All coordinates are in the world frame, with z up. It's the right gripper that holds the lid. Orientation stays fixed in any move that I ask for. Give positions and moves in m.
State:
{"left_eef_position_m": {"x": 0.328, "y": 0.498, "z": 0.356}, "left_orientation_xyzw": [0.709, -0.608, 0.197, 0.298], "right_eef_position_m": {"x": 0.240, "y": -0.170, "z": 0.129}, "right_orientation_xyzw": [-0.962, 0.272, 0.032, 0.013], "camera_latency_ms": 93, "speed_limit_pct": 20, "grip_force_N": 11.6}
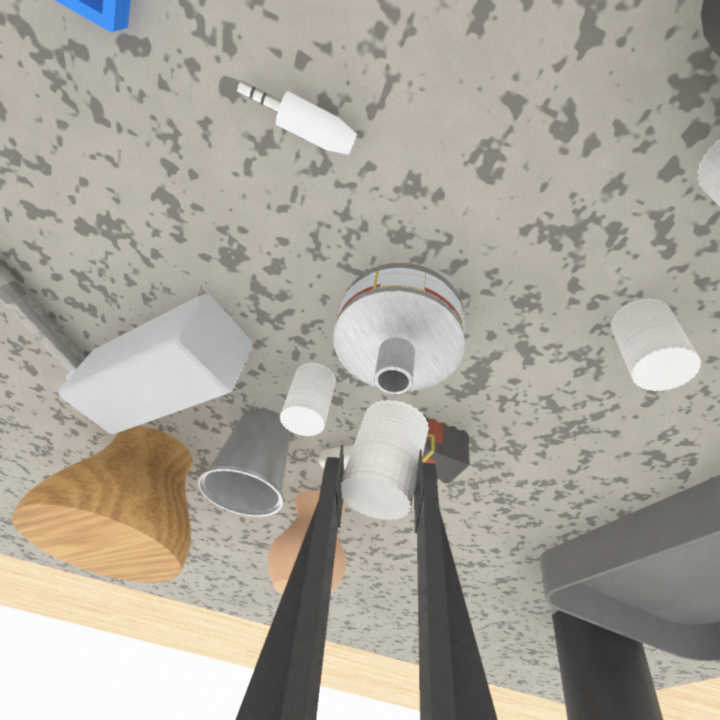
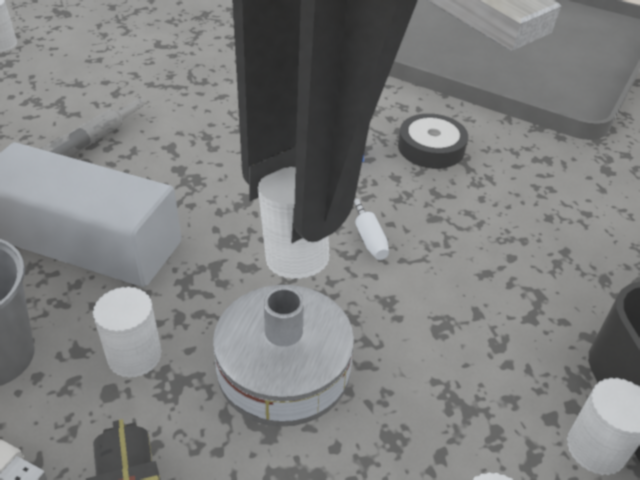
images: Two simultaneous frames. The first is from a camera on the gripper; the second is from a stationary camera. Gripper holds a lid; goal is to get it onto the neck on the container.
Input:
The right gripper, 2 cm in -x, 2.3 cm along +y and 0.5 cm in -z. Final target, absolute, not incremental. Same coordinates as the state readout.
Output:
{"x": 0.220, "y": -0.147, "z": 0.124}
